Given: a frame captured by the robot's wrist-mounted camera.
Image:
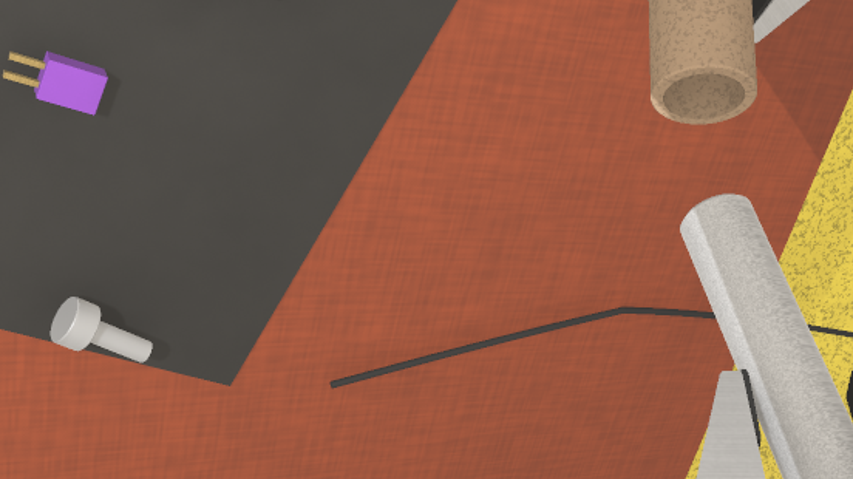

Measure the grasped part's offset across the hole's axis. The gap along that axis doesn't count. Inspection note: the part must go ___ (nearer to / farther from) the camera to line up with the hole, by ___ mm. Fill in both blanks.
Farther from, 5.7 mm

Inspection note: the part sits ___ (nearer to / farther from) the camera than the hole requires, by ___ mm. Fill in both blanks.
Nearer to, 5.7 mm

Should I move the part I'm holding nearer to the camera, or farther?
I should move it farther.

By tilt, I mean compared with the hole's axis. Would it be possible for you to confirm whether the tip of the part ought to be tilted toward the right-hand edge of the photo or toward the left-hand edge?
It ought to be tilted toward the right-hand edge.

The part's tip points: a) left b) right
a

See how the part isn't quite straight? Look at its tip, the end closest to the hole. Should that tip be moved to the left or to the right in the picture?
Right

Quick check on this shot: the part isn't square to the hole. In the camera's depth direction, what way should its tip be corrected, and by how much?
Toward the camera, 5.5°

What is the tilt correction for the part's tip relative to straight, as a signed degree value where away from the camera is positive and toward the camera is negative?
-5.5°

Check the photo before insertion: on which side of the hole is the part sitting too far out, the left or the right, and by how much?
The right, 1.0 mm

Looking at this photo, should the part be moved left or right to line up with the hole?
It should be moved left.

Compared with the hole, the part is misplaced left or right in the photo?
Right
